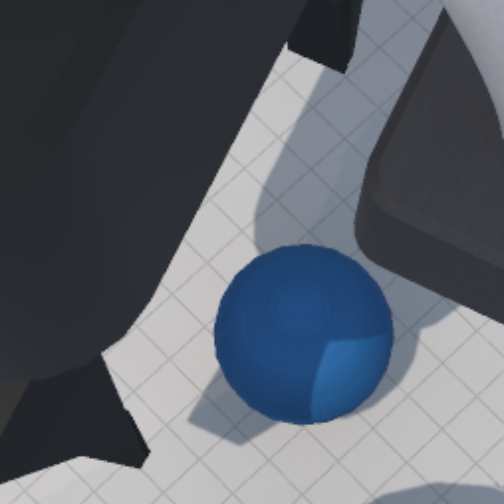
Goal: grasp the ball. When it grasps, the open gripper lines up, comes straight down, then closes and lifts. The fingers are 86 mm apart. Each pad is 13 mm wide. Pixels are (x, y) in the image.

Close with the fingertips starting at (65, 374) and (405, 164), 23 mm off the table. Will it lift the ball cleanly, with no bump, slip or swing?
No.
